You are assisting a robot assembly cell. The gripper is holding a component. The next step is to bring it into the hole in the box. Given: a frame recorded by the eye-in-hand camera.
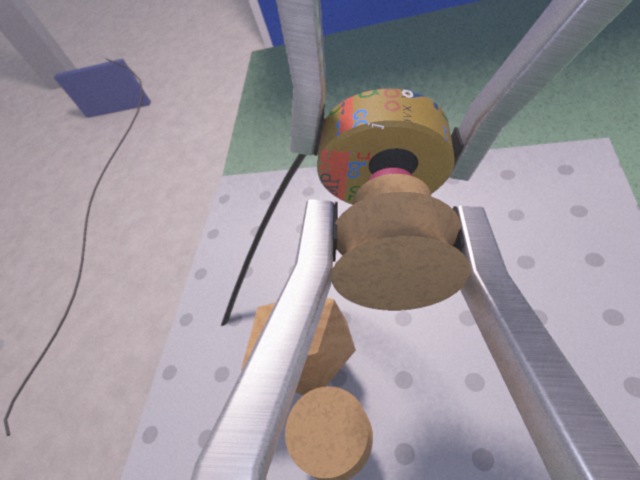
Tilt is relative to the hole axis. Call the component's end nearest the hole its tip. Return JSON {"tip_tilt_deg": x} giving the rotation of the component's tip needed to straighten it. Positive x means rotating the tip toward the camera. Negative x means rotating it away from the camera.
{"tip_tilt_deg": 8}
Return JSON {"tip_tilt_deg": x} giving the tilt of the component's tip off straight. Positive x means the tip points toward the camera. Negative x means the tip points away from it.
{"tip_tilt_deg": -8}
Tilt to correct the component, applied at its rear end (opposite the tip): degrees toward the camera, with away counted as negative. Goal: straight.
-8°
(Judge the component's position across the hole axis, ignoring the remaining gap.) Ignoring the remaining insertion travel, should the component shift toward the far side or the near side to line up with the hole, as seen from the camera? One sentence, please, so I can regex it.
It should shift toward the far side.
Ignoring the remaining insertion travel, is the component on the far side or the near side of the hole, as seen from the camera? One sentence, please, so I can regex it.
It is on the near side.
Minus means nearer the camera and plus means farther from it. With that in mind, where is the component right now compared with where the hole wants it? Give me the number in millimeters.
-2.2 mm
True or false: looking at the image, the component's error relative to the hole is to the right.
False
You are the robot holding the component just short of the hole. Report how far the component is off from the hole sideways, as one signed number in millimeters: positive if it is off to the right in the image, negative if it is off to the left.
-1.3 mm
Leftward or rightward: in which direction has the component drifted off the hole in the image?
Leftward
